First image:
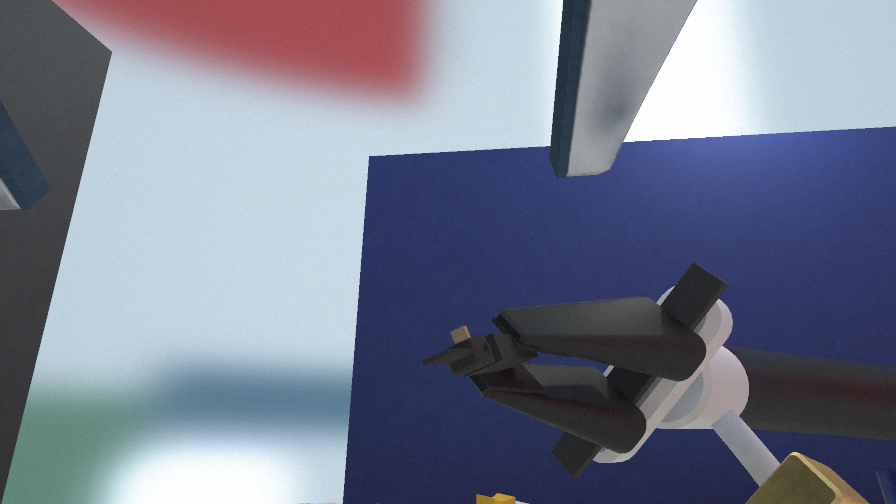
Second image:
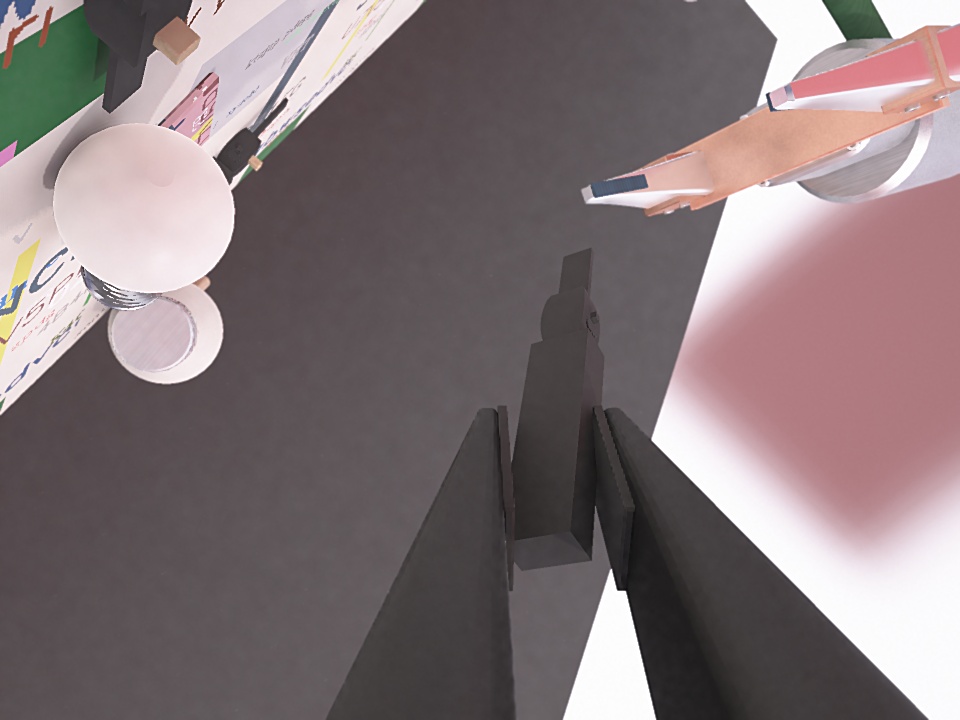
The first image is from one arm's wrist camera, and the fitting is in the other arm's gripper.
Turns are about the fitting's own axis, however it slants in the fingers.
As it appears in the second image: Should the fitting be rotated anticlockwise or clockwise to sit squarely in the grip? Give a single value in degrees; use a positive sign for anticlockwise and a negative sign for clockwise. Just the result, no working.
-28.9
